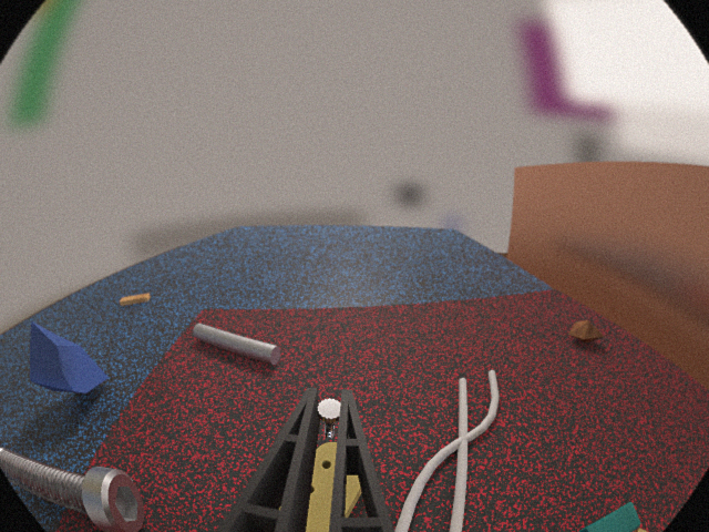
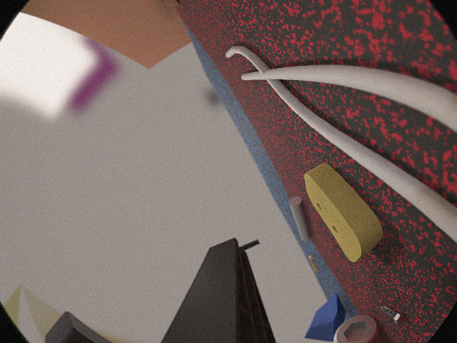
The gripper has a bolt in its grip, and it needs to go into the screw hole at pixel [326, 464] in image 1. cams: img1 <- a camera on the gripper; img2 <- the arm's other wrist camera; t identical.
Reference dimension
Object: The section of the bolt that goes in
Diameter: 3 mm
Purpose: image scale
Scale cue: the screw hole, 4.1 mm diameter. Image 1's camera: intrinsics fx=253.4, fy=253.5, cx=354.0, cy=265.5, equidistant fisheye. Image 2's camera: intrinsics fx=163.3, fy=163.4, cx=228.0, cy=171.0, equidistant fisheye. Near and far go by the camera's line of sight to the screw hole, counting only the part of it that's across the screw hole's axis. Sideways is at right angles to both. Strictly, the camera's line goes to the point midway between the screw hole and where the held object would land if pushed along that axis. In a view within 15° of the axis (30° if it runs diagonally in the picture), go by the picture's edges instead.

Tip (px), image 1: (329, 435)
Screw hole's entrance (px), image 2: (319, 207)
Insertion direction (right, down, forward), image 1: [0.00, 0.95, 0.30]
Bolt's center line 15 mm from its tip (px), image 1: (330, 410)
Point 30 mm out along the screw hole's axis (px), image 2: (266, 235)
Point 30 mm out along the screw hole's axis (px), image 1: (320, 426)
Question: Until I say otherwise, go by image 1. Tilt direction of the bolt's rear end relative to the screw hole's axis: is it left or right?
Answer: Right
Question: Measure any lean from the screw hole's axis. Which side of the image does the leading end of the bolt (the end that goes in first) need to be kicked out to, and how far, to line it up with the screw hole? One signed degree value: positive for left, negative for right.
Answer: -4°
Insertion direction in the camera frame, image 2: [0.87, -0.47, -0.13]
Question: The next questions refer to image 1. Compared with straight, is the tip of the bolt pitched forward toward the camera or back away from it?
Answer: The tip is pitched back away from the camera.
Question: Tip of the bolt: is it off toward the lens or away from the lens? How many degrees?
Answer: Away from the lens, 6°
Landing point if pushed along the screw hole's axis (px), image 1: (334, 476)
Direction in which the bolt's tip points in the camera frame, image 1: [-0.09, 0.92, 0.38]
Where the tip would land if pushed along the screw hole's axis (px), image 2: (323, 206)
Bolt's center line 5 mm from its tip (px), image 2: (248, 245)
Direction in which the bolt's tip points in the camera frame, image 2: [0.91, -0.42, -0.02]
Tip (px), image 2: (258, 241)
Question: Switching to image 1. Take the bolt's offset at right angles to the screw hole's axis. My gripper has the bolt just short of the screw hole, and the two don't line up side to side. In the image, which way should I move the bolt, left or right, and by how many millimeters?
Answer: Left, 2.6 mm
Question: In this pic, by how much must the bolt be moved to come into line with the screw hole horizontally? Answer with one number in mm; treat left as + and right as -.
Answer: +2.6 mm
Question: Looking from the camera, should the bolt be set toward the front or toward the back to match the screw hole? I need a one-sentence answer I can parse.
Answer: It should be set toward the back.
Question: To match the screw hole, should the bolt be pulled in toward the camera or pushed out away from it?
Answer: Pushed out
